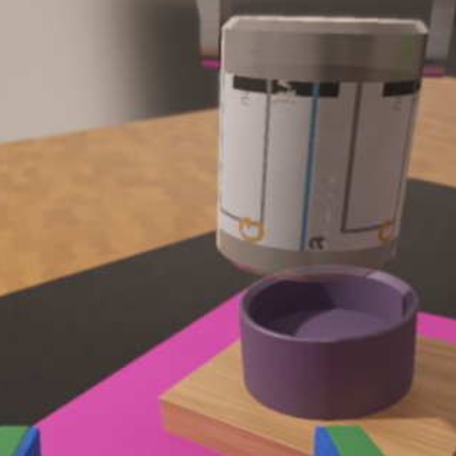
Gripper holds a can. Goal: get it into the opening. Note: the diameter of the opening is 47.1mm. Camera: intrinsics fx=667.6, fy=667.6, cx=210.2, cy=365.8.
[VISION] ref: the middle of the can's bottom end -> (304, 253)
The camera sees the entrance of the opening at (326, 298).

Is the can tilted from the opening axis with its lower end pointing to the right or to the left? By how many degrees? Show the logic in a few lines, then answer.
Lower end at (304, 253)
50 mm back along its center line: (323, 37)
If it were straight, that would be at (299, 39)
The difference has a component of 23.9 px to the right
At about 4.58 px/mm, that's 23.9 / 4.58 = 5.2 mm
Its upper end leans asin(5.2 / 50) = 6° that way, so its lower end points to the left
=> Left, 6°
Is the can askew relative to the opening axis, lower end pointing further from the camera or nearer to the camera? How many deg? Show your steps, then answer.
If it were straight, the can would be seen about 69° from end-on
It's seen about 71° from end-on
Its upper end leans 71 - 69 = 2° further from the camera, so its lower end points nearer to the camera
=> Nearer, 2°
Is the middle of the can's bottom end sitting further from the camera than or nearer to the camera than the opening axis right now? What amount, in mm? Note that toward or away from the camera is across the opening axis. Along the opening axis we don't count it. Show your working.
Lower end at (304, 253), opening at (326, 298)
Gap along the axis ≈ 23.0 mm
Pushed straight in, it lands at (306, 331)
Its miss has a component of 32.4 px nearer to the camera
Scale that way ≈ 1.55 px/mm
Offset = 32.4 / 1.55 = 20.9 mm
=> Nearer, 20.9 mm
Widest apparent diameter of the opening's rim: 159 px
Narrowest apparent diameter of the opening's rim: 67 px
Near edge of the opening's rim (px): (327, 335)
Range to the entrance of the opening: 20.5 cm
